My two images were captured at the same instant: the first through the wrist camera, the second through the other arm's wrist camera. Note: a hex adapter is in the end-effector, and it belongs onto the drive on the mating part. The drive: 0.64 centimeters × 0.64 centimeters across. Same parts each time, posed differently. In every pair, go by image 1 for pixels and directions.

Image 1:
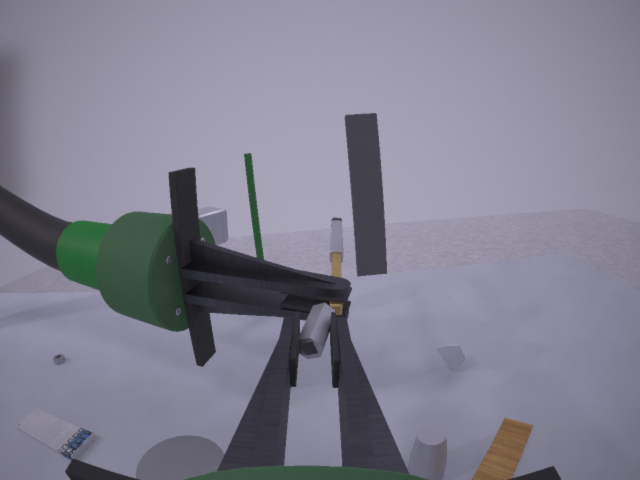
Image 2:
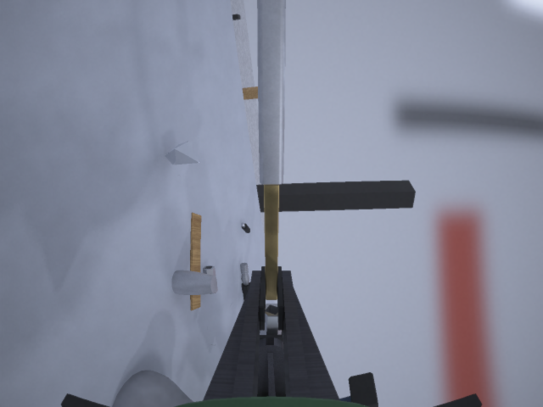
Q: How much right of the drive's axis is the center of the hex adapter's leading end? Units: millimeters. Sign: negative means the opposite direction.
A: -6
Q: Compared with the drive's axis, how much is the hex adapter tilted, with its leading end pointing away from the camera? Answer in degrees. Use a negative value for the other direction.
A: -4
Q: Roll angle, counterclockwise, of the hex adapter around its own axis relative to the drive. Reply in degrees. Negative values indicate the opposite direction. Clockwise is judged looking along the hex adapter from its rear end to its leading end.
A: 25
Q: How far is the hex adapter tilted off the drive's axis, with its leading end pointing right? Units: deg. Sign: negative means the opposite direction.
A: 11
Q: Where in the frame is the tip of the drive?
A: (335, 310)
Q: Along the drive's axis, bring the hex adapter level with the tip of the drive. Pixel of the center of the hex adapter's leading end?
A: (323, 308)
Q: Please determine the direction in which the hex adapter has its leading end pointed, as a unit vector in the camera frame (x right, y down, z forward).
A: [0.24, -0.37, 0.90]
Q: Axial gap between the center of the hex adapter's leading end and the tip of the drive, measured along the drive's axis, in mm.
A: 4 mm

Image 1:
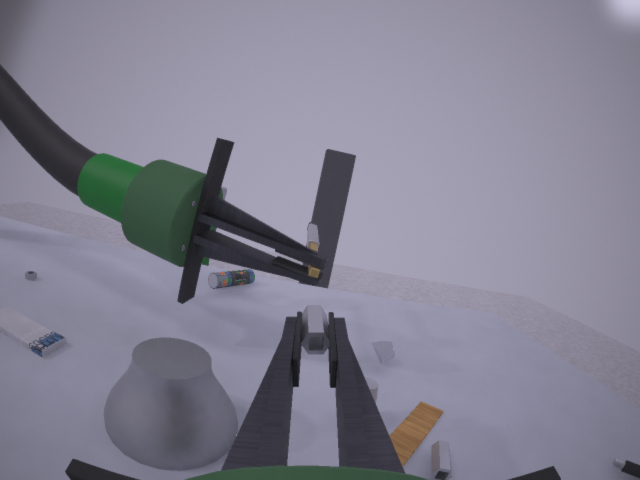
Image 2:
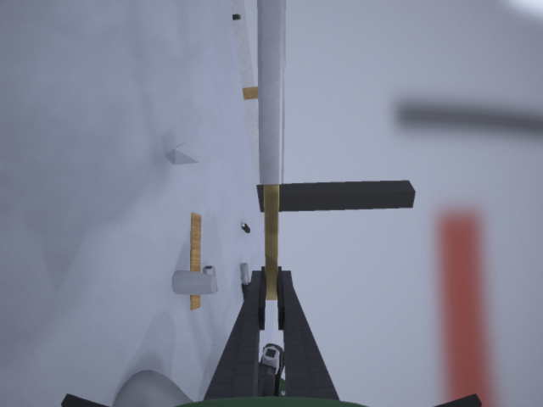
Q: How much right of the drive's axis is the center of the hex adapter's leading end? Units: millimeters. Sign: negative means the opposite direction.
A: -1
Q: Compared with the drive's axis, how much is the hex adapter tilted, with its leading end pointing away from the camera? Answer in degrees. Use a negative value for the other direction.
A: 0
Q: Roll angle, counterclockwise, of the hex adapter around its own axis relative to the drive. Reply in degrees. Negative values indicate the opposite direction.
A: 18
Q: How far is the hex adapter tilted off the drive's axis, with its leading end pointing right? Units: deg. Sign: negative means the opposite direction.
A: -1
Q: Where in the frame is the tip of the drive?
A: (314, 273)
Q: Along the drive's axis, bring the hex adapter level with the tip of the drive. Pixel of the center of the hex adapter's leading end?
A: (312, 273)
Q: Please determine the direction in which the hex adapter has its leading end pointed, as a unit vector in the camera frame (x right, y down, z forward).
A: [-0.05, -0.23, 0.97]
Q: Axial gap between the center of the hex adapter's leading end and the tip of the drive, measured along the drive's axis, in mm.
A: 63 mm

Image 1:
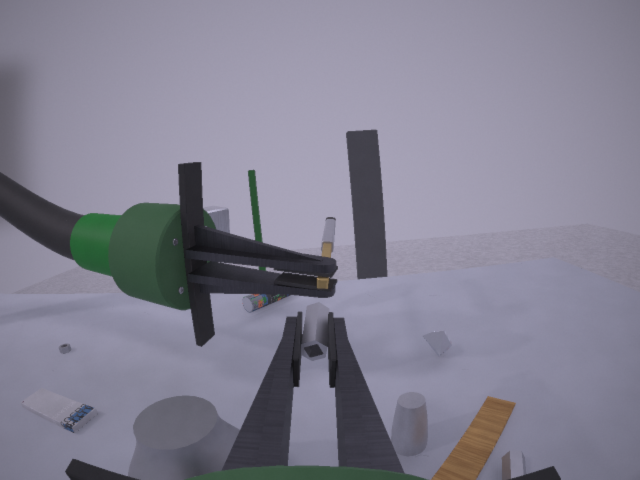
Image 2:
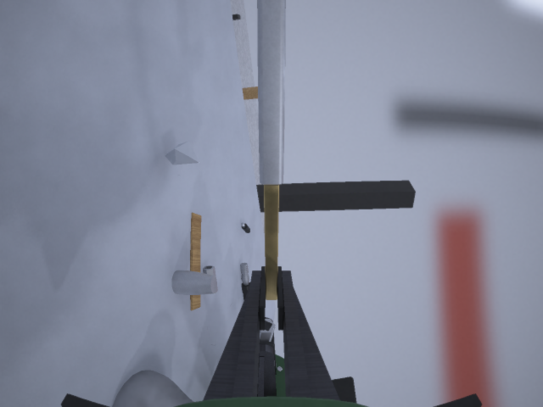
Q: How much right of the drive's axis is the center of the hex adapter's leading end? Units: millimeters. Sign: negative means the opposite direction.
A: -1
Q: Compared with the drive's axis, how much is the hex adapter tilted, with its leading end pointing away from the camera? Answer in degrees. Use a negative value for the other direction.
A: -9
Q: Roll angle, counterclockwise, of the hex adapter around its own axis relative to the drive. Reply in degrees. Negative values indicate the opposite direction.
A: 24
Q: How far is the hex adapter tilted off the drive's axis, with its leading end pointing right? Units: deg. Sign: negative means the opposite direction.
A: -1
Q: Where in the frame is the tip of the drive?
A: (322, 284)
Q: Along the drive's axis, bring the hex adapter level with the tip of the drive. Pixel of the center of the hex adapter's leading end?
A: (320, 289)
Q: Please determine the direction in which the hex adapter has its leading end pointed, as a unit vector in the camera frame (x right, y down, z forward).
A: [0.05, -0.42, 0.90]
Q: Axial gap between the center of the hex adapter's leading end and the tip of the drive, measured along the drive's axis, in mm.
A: 27 mm

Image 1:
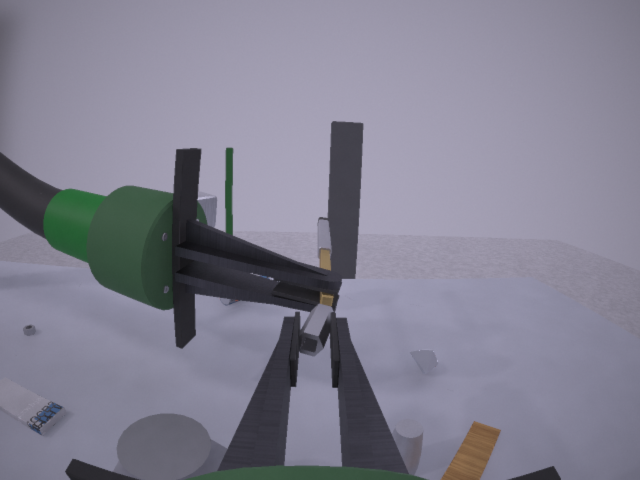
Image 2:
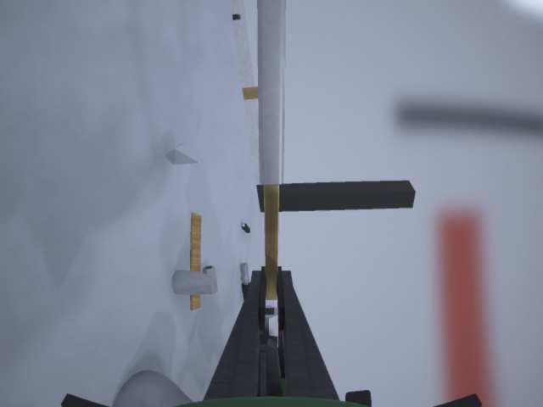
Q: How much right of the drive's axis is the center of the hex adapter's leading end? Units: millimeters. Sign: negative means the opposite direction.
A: -2
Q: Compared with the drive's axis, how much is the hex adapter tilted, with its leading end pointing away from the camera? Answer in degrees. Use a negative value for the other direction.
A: 3
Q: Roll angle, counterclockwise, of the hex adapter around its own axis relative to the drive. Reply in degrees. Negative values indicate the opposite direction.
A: -1
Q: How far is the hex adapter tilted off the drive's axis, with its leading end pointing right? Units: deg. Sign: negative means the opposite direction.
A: 13
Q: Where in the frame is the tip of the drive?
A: (326, 301)
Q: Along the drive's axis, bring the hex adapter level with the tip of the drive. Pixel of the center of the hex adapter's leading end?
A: (323, 303)
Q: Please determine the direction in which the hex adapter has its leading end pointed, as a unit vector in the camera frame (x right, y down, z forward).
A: [0.23, -0.27, 0.94]
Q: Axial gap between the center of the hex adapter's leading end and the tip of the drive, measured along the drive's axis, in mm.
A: 11 mm
